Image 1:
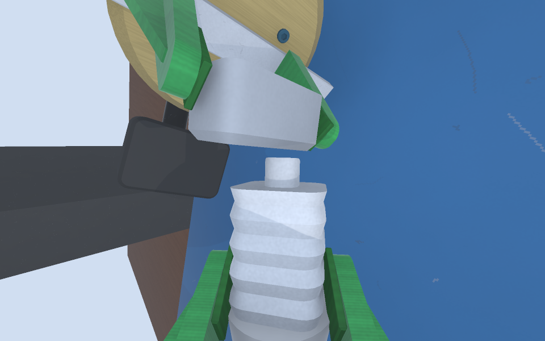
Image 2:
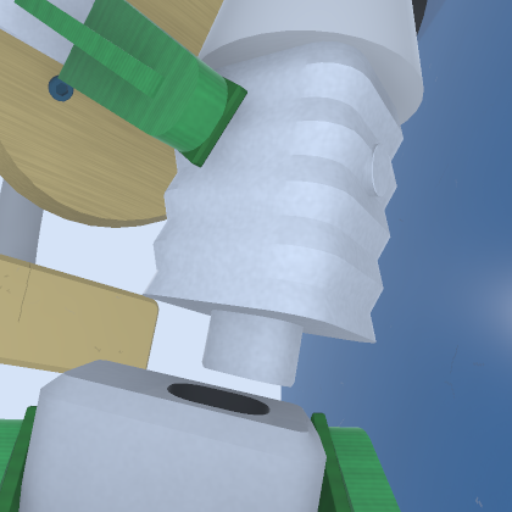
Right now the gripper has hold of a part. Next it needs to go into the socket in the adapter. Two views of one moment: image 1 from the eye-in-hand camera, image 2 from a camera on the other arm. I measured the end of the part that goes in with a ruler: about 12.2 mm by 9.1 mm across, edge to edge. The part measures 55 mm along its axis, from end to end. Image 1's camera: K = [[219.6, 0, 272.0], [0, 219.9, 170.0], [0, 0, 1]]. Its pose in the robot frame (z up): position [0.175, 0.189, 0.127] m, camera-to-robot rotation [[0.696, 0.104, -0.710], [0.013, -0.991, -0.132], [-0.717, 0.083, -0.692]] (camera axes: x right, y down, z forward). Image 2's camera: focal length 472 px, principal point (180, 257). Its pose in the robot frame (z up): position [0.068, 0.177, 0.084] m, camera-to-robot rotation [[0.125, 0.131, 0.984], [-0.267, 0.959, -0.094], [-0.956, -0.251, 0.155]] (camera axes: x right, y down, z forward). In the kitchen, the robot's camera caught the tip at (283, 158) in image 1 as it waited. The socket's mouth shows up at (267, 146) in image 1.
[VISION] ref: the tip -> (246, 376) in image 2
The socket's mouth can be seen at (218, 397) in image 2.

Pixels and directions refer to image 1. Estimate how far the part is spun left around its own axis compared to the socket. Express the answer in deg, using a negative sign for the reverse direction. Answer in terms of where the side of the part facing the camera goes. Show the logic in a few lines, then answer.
Across its tip, its midline runs from (268, 157) to (298, 158)
Matched to the socket, that would run from (272, 158) to (295, 158)
So it's rolled about 30° right
=> -30
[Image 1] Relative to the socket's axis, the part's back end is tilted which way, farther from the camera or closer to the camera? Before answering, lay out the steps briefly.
Tip at (283, 158)
50 mm back along its center line: (279, 329)
If it were straight, that would be at (264, 317)
The difference has a component of 11.6 px closer to the camera
At about 2.69 px/mm, that's 11.6 / 2.69 = 4.3 mm
Its back end leans asin(4.3 / 50) = 5° that way, so its tip points farther from the camera
=> closer
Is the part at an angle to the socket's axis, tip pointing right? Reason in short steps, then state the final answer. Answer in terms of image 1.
Tip at (283, 158)
50 mm back along its center line: (279, 329)
If it were straight, that would be at (264, 317)
The difference has a component of 14.9 px right
At about 3.32 px/mm, that's 14.9 / 3.32 = 4.5 mm
Its back end leans asin(4.5 / 50) = 5° that way, so its tip points left
=> no
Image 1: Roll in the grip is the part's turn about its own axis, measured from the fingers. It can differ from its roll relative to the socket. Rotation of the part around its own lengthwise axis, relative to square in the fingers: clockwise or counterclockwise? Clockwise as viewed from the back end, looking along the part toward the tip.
counterclockwise
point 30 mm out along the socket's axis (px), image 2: (260, 164)
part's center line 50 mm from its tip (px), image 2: (306, 40)
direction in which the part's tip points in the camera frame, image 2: [-0.20, 0.96, -0.17]
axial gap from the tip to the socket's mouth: 2.7 mm
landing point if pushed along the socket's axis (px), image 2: (242, 396)
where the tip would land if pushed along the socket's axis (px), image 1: (284, 148)
